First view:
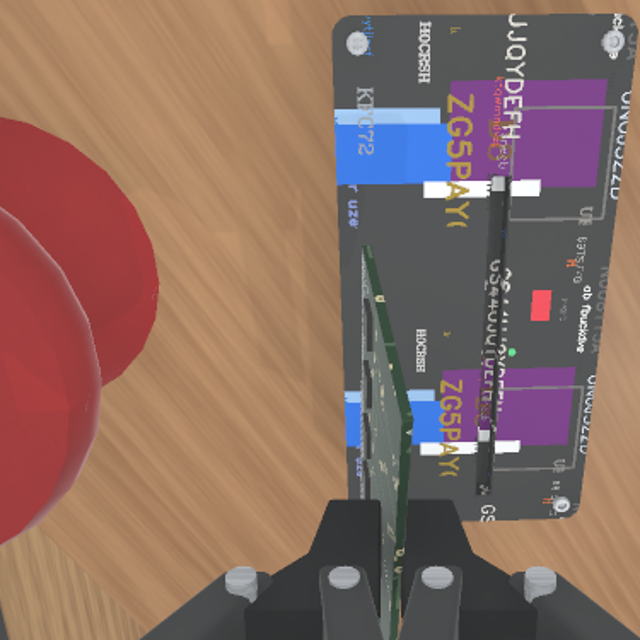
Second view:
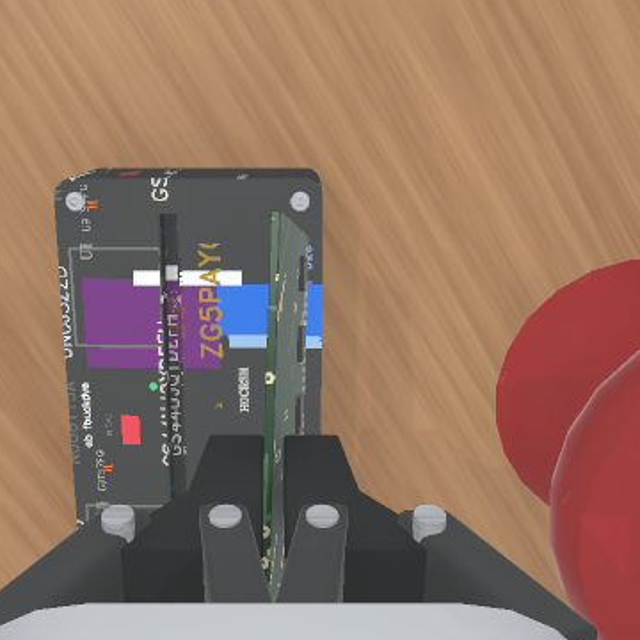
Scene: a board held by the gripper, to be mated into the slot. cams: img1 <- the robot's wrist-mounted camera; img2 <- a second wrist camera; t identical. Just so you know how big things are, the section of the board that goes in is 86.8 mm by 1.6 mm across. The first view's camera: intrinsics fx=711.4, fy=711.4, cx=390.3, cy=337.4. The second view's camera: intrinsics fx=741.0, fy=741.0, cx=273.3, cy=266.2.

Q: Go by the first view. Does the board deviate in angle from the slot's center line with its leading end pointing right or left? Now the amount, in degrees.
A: Left, 3.2°
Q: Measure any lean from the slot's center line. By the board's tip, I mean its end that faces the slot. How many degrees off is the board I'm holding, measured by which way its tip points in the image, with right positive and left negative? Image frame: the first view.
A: -3.2°
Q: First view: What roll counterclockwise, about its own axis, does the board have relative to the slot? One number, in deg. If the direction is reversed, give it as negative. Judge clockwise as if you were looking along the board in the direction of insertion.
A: -0.4
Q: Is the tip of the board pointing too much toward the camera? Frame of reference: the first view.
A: Yes
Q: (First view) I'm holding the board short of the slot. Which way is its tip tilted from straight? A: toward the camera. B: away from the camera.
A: A
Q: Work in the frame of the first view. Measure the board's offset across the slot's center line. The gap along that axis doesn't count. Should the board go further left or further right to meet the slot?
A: right
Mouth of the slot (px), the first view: (491, 352)
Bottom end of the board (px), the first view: (364, 414)
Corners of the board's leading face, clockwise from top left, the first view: (361, 255), (370, 254), (366, 527), (360, 528)
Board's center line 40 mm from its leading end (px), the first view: (393, 579)
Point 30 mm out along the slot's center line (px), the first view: (514, 410)
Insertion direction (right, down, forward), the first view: [-0.04, -0.40, 0.91]
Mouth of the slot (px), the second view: (173, 385)
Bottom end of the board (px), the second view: (299, 435)
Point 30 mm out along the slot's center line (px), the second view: (150, 437)
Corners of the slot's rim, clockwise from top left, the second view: (159, 214), (175, 214), (186, 540), (172, 540)
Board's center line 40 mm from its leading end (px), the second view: (270, 475)
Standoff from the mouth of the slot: 29 mm
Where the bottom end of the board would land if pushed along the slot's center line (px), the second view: (300, 385)
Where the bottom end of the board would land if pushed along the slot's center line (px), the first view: (363, 356)
